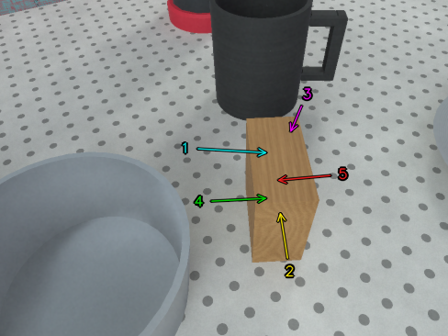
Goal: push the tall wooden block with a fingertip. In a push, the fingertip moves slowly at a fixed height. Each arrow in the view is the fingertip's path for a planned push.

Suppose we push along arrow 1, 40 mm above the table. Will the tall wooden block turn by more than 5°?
Yes.
